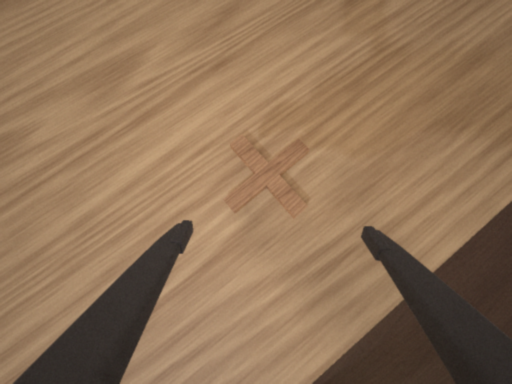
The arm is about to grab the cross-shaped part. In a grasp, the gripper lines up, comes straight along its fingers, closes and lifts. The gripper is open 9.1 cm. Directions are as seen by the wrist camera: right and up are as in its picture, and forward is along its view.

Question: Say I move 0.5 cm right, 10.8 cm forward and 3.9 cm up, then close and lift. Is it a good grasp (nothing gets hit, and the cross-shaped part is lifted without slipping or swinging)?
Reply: Yes
